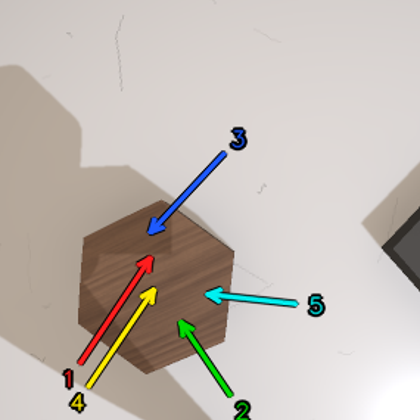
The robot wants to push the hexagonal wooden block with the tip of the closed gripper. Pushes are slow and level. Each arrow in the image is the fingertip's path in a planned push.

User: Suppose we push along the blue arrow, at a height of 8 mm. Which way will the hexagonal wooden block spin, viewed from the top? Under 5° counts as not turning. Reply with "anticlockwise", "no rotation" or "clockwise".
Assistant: anticlockwise
